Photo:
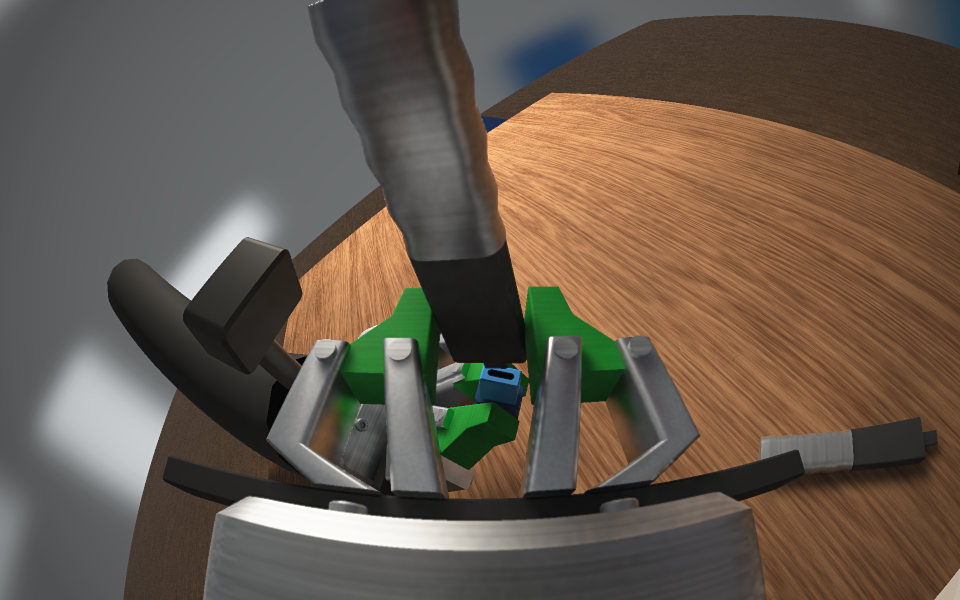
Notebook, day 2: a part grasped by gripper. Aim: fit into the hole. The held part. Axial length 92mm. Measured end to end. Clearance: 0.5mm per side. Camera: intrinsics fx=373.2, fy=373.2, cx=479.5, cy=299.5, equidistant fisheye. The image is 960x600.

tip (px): (496, 367)
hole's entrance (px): (501, 374)
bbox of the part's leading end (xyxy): [484, 365, 507, 368]
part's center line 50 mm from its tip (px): (454, 236)
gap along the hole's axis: 3 mm
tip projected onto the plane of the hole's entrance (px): (496, 372)
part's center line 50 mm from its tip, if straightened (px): (502, 218)
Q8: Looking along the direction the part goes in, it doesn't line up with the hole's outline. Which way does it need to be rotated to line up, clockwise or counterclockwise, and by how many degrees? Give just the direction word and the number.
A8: clockwise 8
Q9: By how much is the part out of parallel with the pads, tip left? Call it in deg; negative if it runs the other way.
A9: -10
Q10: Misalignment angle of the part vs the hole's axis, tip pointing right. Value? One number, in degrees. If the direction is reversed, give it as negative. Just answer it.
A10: 9
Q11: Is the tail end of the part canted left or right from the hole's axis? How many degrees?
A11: left, 9°
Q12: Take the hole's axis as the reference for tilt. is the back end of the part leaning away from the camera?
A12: no
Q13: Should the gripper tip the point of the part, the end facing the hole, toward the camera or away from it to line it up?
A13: Toward the camera
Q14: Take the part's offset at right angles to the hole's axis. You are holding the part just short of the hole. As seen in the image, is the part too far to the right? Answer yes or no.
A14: No
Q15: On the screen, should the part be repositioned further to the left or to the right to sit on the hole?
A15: It should be repositioned further to the right.
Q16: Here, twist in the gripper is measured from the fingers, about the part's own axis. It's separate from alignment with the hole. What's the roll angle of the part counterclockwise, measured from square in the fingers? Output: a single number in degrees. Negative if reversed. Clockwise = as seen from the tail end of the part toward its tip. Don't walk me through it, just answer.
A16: -6
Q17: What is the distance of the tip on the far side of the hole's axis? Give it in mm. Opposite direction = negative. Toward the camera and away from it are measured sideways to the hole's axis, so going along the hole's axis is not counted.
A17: 1
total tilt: 11°
